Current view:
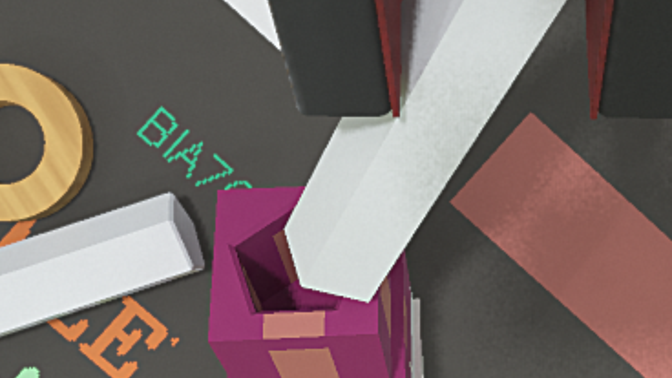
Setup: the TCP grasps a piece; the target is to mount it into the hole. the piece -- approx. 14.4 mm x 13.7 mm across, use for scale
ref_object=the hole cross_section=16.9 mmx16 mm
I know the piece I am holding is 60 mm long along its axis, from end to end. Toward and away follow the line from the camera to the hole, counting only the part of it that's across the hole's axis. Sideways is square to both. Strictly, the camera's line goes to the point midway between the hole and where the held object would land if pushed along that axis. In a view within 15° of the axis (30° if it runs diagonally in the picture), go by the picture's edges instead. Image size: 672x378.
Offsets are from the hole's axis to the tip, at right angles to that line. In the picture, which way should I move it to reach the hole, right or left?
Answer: left
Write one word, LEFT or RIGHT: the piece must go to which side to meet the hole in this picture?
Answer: LEFT
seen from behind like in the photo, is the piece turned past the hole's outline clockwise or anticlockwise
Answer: clockwise
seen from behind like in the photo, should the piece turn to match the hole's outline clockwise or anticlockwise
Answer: anticlockwise
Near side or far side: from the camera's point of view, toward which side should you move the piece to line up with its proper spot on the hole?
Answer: Far side
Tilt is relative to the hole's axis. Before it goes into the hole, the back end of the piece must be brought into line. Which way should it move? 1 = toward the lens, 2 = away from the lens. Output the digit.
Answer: 1
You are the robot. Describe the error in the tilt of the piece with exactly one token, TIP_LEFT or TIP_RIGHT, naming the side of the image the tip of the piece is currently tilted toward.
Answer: TIP_LEFT
